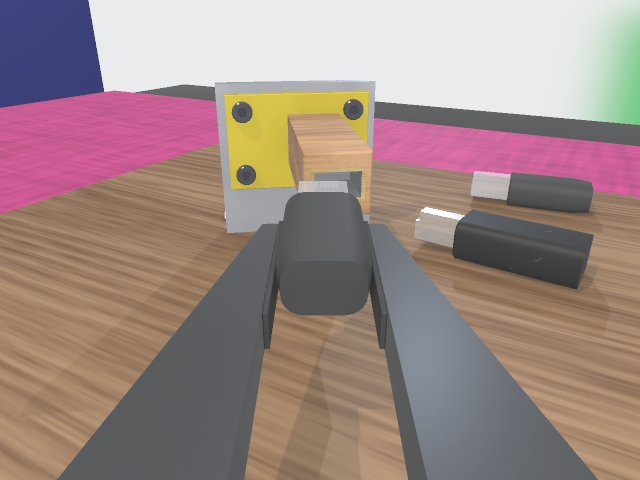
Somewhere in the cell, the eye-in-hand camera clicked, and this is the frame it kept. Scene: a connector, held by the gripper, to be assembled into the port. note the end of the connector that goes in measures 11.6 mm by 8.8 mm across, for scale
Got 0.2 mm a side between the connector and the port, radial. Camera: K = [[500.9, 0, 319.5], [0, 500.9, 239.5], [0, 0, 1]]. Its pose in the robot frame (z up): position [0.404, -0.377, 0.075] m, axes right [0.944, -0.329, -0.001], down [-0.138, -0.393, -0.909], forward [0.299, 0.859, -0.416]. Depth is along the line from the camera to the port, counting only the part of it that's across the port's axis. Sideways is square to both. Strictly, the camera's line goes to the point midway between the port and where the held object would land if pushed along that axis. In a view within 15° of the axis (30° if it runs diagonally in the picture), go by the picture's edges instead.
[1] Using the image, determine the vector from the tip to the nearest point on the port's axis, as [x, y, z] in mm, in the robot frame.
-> [4.1, -0.8, 1.3]
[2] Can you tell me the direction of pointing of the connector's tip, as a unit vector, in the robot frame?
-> [0.33, 0.94, 0.01]
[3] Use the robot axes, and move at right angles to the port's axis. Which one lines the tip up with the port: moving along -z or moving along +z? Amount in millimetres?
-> +z, 1.3 mm
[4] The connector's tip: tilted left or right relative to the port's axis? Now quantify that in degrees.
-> right, 7°
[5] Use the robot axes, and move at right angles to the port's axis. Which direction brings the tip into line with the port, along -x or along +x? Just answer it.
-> +x
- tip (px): (322, 193)
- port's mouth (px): (338, 185)
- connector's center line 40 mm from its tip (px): (323, 271)
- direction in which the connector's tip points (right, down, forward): [0.00, -0.43, 0.90]
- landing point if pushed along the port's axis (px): (321, 190)
